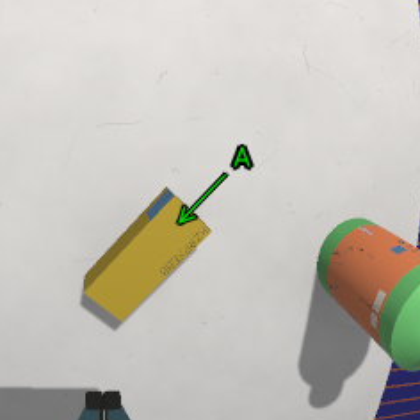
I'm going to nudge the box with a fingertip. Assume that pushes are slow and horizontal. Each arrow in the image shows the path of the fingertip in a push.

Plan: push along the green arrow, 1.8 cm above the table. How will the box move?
It slides along with almost no turn.
